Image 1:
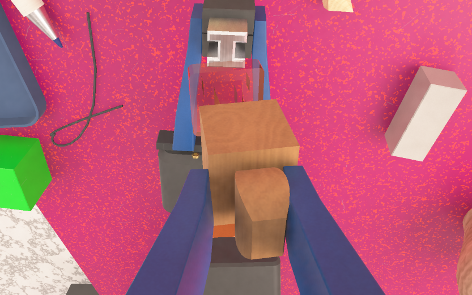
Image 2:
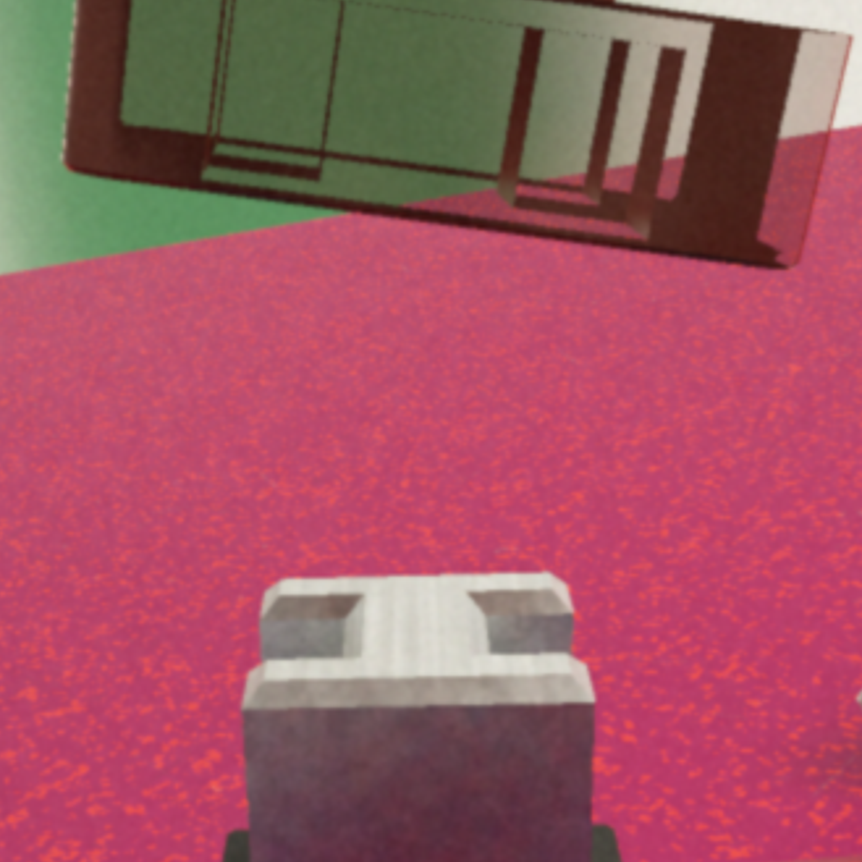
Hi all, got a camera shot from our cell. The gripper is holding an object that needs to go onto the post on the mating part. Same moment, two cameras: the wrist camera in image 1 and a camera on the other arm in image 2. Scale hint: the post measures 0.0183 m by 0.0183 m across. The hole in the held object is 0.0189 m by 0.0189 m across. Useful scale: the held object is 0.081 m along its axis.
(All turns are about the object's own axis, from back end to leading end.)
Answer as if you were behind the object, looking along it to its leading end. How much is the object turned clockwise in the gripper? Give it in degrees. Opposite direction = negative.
2.8
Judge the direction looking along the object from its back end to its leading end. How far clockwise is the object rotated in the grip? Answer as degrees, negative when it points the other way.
2.8
